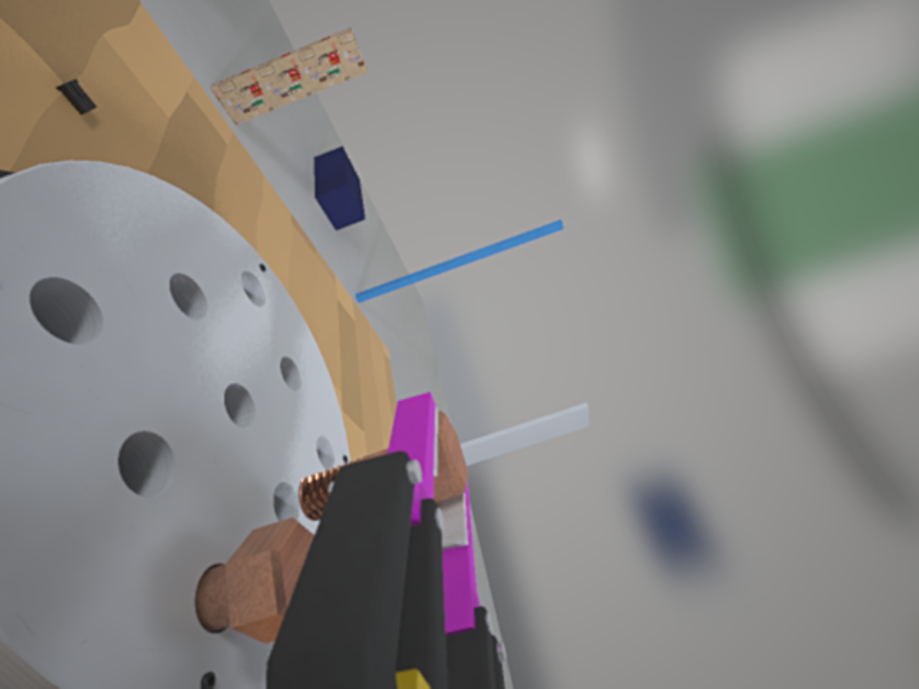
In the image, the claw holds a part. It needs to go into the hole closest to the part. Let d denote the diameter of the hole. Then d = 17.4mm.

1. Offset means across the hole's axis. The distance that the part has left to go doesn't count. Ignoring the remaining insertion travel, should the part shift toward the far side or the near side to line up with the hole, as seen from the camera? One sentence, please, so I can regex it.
It should shift toward the far side.

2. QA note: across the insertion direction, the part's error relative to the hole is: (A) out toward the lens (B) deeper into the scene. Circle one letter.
A
